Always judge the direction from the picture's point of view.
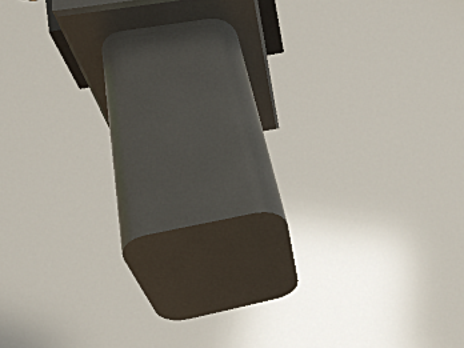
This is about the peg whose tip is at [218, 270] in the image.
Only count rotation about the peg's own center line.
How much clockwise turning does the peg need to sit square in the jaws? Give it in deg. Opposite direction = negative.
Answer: -2
